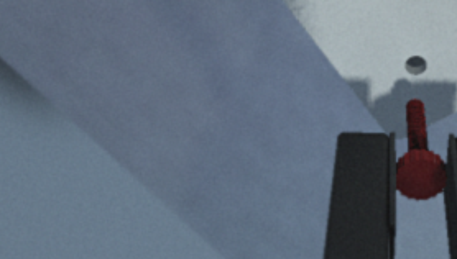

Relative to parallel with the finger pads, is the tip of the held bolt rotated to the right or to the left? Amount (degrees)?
left, 1°
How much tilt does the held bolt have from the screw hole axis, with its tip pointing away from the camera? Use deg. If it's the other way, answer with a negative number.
0
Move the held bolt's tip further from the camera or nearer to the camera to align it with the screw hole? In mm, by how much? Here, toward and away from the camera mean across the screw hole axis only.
further, 0.2 mm
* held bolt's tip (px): (414, 106)
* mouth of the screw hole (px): (415, 65)
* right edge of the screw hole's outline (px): (426, 64)
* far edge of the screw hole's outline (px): (416, 75)
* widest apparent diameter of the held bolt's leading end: 19 px
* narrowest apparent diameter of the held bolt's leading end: 15 px
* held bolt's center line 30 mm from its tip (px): (420, 179)
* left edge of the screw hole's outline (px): (404, 66)
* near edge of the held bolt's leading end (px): (414, 98)
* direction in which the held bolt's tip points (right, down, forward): [-0.01, -0.62, 0.79]
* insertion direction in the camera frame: [0.01, -0.62, 0.79]
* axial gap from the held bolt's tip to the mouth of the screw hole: 21.7 mm
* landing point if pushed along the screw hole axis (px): (412, 65)
